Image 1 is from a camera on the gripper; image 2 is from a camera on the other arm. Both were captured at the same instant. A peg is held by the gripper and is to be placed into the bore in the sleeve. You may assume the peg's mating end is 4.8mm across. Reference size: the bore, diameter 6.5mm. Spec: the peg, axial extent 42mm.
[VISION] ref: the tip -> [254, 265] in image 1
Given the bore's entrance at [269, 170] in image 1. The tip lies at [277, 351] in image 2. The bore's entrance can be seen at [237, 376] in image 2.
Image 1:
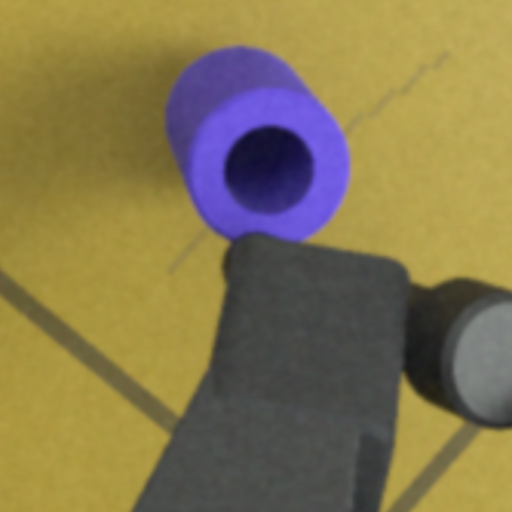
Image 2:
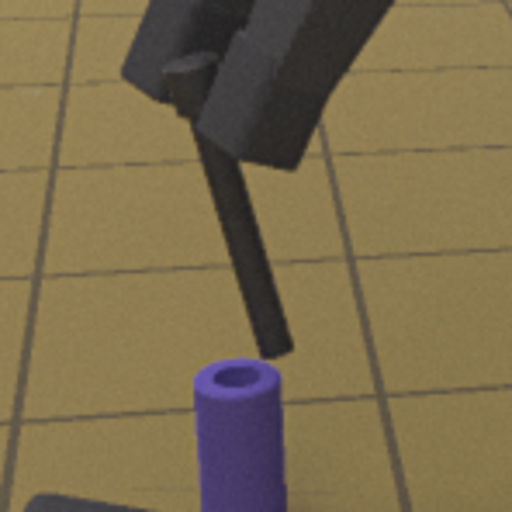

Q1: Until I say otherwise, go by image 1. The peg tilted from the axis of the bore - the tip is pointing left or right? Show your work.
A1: Tip at [254, 265]
30 mm back along its center line: [422, 329]
If it were straight, that would be at [313, 394]
The difference has a component of 112.2 px right
At about 17.45 px/mm, that's 112.2 / 17.45 = 6.4 mm
Its rear end leans asin(6.4 / 30) = 12° that way, so its tip points left
So: Left

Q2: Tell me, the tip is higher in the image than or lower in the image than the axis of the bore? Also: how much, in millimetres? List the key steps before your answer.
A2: Tip at [254, 265], bore at [269, 170]
Gap along the axis ≈ 1.6 mm
Pushed straight in, it lands at [251, 259]
Its miss has a component of 88.7 px down in the image
Scale that way ≈ 13.89 px/mm
Offset = 88.7 / 13.89 = 6.4 mm
So: Lower, 6.4 mm

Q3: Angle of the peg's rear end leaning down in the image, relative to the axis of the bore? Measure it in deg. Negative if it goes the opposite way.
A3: -6
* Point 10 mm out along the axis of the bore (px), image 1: [286, 200]
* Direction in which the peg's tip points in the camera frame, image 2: [0.21, 0.91, 0.35]
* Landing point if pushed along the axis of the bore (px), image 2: [277, 362]

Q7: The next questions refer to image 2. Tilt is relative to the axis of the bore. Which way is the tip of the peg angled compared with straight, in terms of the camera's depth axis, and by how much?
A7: Toward the camera, 5°

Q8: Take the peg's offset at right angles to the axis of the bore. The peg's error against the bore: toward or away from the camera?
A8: Away
